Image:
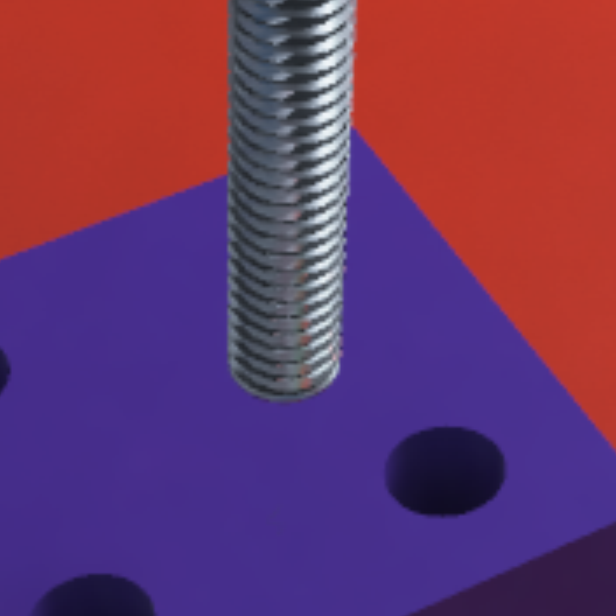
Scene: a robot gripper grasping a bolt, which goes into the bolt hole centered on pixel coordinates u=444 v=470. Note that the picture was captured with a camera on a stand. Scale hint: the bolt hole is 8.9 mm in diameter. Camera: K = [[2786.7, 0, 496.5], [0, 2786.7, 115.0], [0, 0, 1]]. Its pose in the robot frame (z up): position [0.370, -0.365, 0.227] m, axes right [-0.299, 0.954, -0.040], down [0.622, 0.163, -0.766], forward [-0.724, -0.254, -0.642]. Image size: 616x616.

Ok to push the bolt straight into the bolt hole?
No. Swing the bolt's top 5.8 deg left and 4.2 deg farther from the camera, pivoting on its leading end. Move the bolt 10.6 mm right and 0.6 mm farther from the camera. Then push it straight in.
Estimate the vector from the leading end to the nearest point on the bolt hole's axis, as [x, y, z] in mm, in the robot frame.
[-4.8, 9.4, 0.0]
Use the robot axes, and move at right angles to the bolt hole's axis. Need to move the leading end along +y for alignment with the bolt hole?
yes
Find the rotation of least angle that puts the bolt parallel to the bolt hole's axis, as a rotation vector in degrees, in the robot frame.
[7, -2, 0]
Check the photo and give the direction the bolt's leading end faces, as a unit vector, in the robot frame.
[-0.03, -0.12, -0.99]
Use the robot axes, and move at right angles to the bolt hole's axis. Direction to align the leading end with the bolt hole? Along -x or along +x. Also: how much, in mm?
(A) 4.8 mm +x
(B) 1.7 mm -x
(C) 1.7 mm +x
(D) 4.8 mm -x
D
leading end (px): (283, 363)
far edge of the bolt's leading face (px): (281, 322)
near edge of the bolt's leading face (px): (286, 405)
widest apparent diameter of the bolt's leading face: 111 px
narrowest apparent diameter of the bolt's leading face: 83 px
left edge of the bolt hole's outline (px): (383, 477)
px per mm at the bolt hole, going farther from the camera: 10.2
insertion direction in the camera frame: [0.04, 0.77, 0.64]
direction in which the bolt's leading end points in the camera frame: [-0.07, 0.72, 0.69]
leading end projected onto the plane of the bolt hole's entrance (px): (300, 492)
